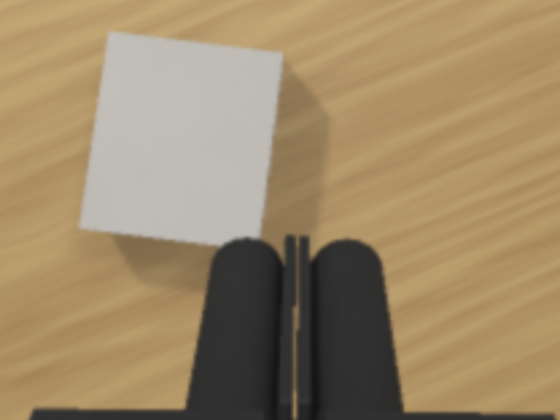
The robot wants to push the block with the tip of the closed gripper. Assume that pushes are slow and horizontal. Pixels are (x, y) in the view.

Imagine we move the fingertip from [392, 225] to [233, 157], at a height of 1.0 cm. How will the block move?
It slides along with almost no turn.
